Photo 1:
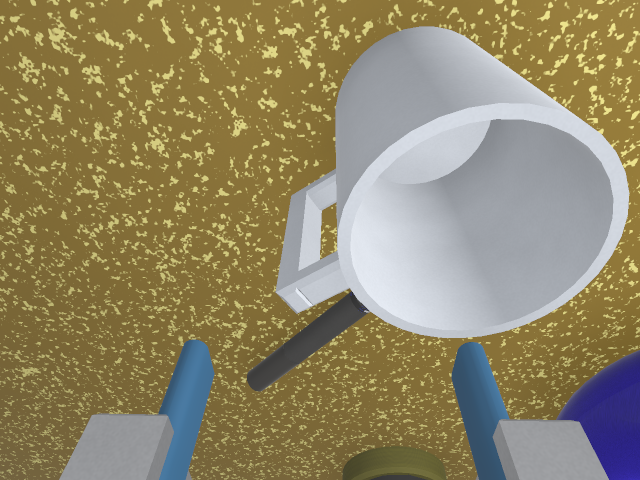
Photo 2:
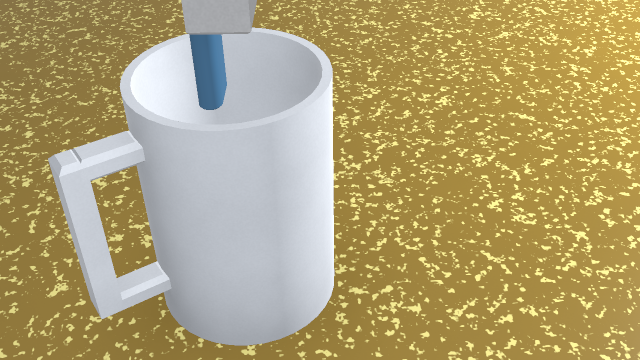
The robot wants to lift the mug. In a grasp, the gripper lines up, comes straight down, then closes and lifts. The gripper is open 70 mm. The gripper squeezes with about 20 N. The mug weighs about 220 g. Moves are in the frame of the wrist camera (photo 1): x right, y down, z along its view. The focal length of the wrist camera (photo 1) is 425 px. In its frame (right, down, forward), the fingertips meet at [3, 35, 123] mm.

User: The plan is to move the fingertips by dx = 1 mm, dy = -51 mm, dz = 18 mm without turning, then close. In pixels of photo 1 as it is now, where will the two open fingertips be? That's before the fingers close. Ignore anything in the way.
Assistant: [229, 190] and [441, 190]

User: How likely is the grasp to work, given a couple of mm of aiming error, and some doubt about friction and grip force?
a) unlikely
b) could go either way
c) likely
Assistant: c
